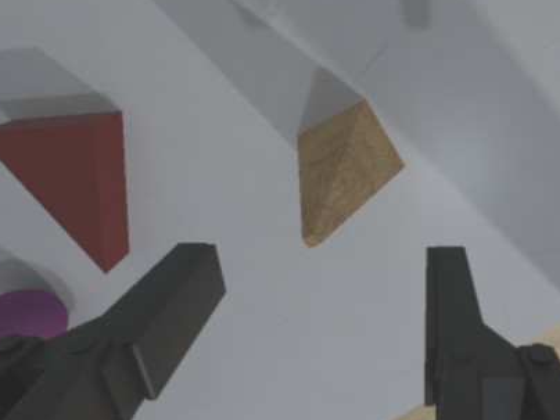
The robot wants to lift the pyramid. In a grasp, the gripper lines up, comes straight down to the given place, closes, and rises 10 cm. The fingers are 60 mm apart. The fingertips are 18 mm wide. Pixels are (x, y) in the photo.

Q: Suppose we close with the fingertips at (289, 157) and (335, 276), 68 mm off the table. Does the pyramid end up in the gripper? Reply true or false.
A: true
